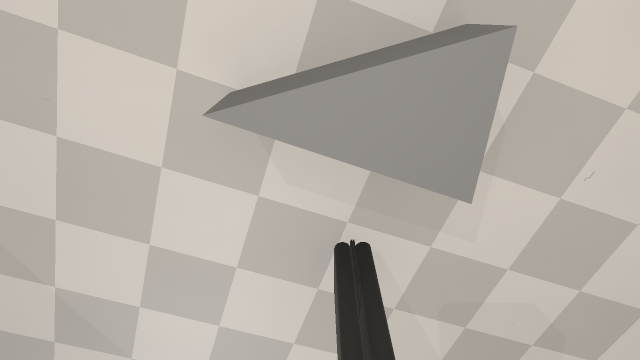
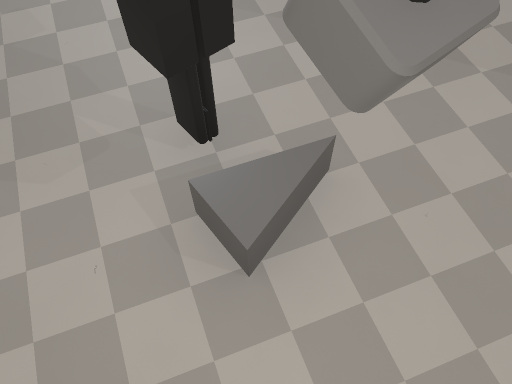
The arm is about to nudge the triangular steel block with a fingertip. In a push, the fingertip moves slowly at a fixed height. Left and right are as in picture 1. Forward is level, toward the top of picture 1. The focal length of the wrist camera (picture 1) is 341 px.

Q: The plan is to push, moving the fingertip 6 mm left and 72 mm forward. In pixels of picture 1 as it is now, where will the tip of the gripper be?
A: (340, 54)

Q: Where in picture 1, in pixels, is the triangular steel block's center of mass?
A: (385, 108)

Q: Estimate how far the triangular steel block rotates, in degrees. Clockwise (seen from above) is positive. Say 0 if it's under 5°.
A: 49

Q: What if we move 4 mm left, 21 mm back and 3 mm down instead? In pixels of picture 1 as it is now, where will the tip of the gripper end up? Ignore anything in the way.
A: (338, 304)

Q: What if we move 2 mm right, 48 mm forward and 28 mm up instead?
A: (379, 178)
